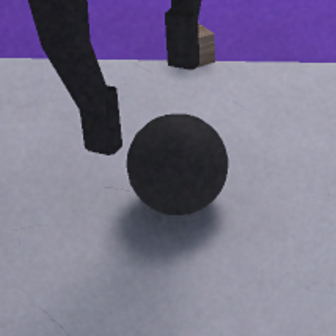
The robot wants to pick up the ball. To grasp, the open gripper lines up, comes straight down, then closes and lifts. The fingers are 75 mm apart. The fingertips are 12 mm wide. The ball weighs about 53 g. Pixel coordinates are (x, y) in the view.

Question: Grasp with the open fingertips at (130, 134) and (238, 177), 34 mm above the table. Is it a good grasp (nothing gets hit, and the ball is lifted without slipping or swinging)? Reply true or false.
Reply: true
